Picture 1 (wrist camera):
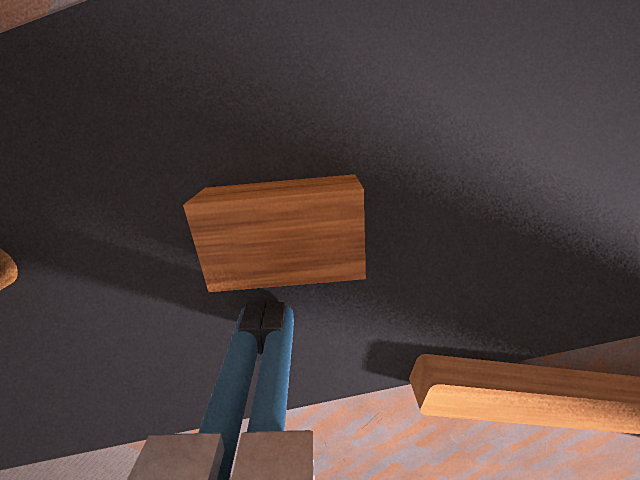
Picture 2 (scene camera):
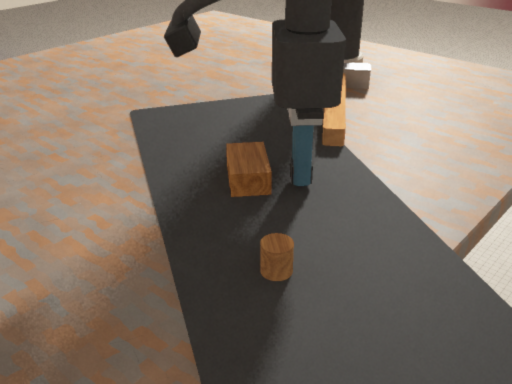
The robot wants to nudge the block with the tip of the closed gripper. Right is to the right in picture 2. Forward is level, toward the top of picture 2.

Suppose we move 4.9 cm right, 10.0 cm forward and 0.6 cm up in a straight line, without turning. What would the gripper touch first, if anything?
The hammer
